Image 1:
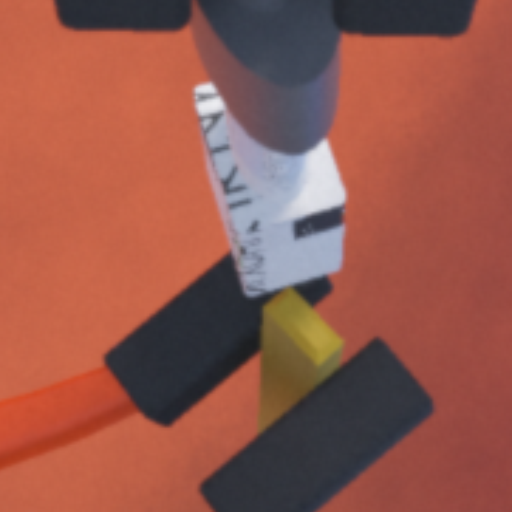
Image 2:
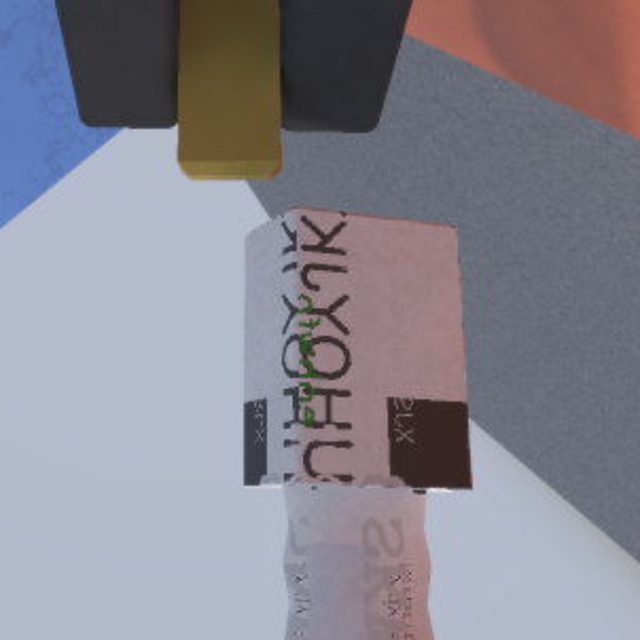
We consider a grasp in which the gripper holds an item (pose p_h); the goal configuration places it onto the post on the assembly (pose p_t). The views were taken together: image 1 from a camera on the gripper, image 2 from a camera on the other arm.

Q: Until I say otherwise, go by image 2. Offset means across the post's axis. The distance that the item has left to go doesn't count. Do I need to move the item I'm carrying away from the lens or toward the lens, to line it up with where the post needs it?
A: I need to move it toward the lens.

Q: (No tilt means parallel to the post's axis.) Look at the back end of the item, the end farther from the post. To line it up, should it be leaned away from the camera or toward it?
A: Away

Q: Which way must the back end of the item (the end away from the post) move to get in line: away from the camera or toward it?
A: Away from the camera

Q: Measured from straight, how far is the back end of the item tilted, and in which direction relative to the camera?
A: 4°, toward the camera

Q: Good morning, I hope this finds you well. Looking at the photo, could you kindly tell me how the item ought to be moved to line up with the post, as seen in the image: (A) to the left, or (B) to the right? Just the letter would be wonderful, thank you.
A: A

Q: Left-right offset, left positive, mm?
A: -10 mm

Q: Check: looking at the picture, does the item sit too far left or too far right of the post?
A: Too far right
